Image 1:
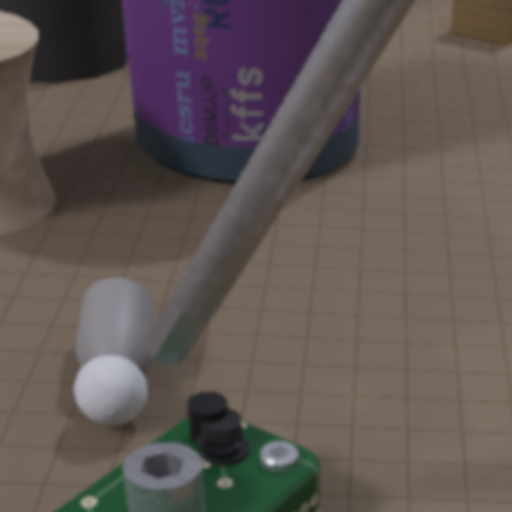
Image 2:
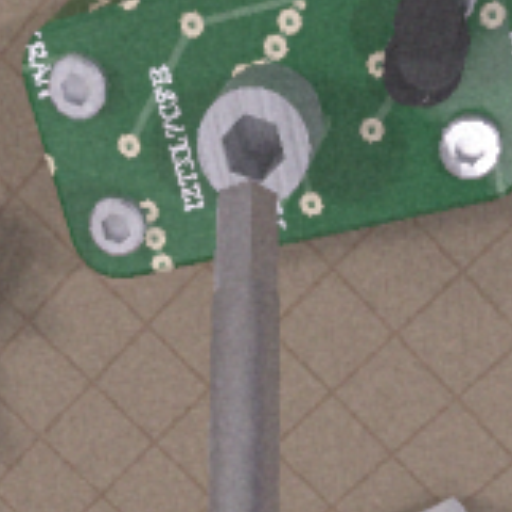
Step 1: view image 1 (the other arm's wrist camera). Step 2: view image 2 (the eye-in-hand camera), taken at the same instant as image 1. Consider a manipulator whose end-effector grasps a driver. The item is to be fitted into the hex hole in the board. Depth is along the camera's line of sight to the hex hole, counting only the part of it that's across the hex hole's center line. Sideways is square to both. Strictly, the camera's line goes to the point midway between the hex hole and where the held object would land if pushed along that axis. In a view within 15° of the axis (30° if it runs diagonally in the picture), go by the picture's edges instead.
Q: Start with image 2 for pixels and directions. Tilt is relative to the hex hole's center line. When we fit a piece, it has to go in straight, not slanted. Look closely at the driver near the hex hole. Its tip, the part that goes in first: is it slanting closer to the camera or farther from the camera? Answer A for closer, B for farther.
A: A
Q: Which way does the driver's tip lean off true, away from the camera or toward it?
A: Toward
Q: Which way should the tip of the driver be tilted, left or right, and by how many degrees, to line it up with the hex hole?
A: Right, 23 degrees
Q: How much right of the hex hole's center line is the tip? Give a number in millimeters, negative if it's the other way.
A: 1.8
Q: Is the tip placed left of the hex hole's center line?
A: No
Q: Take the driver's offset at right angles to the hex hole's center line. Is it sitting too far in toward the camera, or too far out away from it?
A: Too far in toward the camera
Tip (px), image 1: (165, 350)
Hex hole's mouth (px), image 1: (162, 465)
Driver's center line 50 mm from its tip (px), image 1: (356, 36)
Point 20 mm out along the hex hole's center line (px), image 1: (148, 331)
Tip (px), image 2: (247, 200)
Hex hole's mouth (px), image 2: (253, 148)
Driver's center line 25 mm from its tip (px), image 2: (244, 466)
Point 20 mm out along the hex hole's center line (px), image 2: (205, 226)
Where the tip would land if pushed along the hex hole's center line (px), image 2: (282, 139)
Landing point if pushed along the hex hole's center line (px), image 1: (175, 454)
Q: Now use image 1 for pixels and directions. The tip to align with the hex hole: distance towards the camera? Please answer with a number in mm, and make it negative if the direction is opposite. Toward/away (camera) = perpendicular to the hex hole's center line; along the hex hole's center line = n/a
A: 2.1
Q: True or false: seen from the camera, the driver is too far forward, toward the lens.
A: False
